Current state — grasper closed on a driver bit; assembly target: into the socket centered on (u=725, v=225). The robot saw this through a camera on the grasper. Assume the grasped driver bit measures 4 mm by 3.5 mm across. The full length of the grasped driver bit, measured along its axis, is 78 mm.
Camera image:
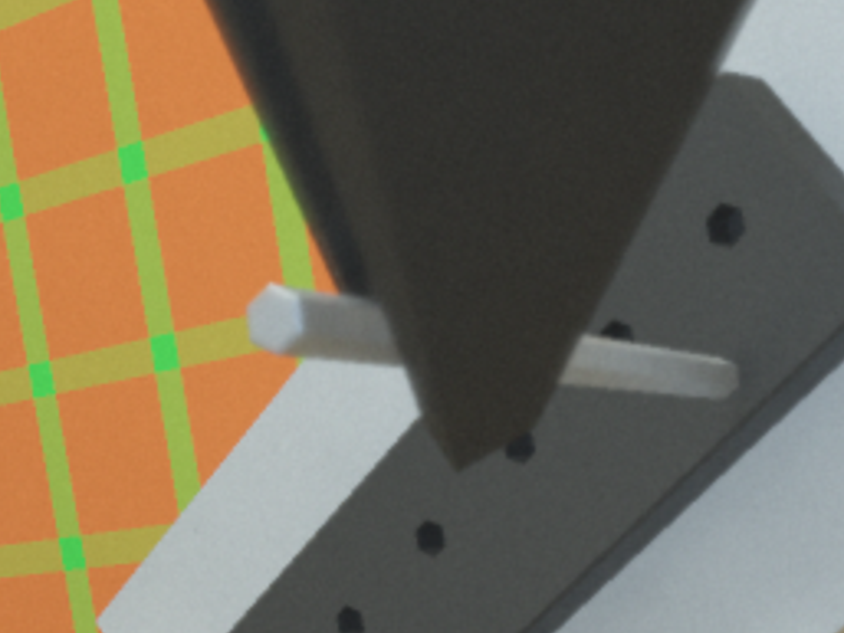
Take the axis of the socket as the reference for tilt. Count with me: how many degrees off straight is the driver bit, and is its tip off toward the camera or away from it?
8 degrees, away from the camera.
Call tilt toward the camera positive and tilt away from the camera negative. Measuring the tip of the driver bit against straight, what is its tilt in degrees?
-8°
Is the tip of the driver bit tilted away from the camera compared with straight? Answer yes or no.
yes
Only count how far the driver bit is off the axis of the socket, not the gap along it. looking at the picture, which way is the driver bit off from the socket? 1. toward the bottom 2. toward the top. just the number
1
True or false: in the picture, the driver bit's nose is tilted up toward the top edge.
False
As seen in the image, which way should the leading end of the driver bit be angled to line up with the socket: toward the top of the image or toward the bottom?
top
